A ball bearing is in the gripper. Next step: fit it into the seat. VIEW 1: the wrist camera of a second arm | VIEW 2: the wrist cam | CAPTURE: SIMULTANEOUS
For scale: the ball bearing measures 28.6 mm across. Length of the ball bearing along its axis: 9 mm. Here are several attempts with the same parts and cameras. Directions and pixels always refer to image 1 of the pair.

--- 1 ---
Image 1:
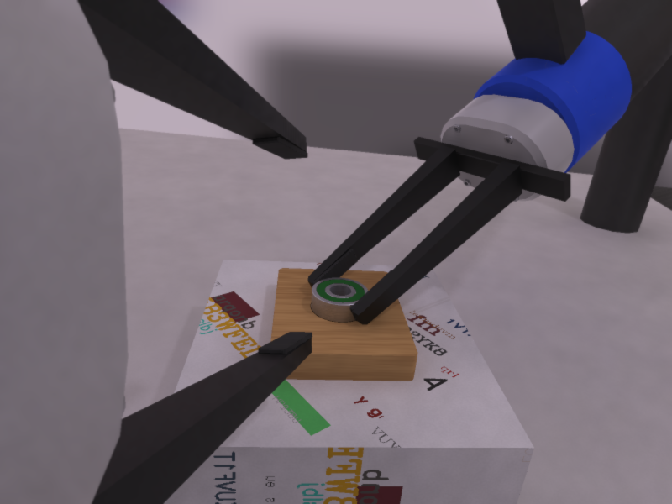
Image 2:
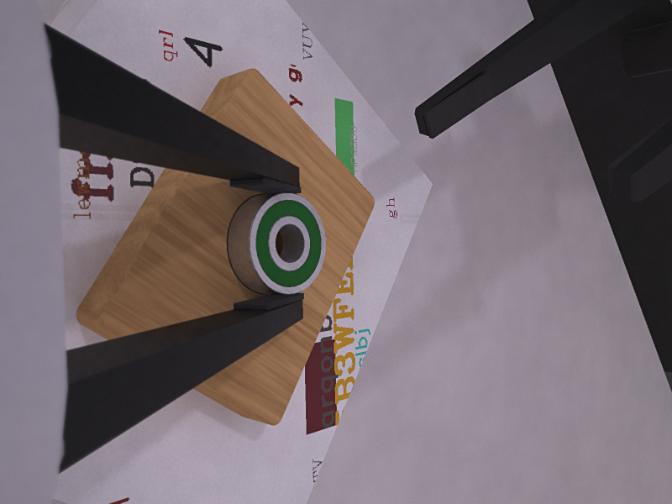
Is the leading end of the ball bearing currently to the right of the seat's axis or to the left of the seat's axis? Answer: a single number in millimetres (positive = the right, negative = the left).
0.0

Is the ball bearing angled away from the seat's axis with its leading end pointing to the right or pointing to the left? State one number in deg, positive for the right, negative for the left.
0.0

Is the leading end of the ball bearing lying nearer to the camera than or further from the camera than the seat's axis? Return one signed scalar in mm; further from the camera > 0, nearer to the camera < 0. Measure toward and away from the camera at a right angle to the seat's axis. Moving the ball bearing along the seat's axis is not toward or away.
0.0

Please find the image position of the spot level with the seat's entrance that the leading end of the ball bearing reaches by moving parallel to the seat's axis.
x=339, y=306

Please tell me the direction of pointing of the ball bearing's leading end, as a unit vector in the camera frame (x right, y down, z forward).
[-0.07, 0.91, 0.40]

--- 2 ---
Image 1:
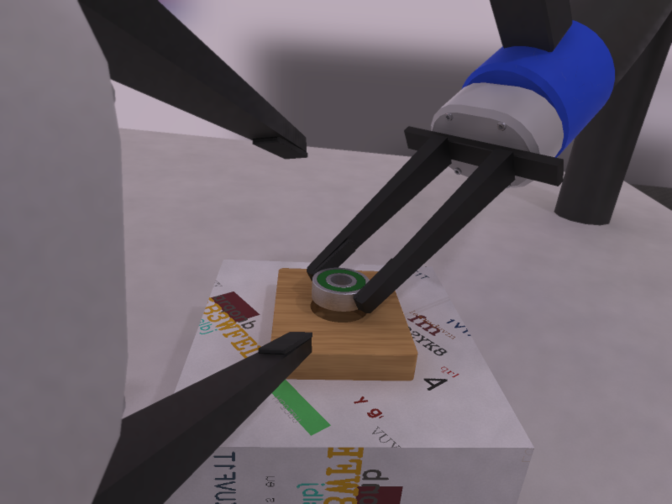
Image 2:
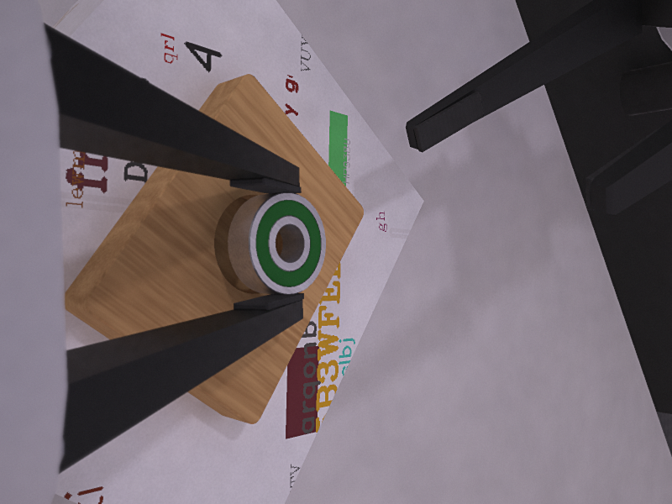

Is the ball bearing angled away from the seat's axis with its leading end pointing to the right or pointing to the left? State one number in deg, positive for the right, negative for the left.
0.0

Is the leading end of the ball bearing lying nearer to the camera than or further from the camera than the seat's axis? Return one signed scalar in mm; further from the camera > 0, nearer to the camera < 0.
0.0

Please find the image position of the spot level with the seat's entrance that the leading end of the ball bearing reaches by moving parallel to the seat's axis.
x=339, y=306

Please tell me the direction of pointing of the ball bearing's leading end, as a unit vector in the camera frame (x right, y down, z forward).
[-0.07, 0.91, 0.40]

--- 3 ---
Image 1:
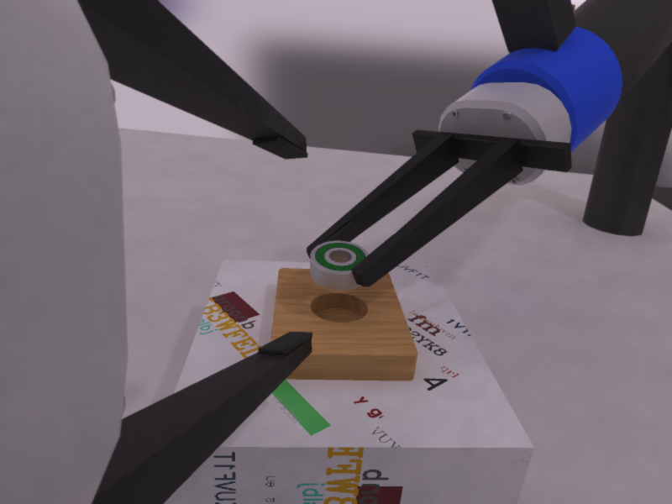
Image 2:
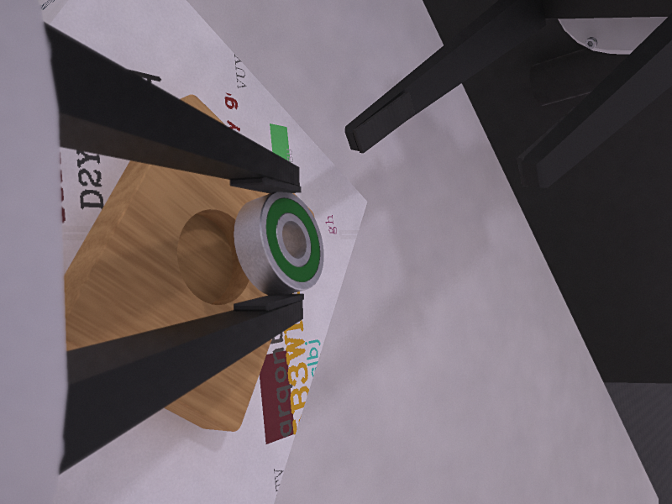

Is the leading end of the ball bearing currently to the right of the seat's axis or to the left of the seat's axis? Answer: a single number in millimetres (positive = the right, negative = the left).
-1.3

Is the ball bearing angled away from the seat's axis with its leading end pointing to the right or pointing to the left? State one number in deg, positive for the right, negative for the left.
0.3

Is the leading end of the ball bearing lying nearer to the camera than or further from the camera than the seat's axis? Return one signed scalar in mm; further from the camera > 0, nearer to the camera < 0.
-1.6

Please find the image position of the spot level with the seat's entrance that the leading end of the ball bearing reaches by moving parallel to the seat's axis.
x=336, y=308

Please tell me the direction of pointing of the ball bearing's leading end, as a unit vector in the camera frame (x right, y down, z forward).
[-0.05, 0.84, 0.54]
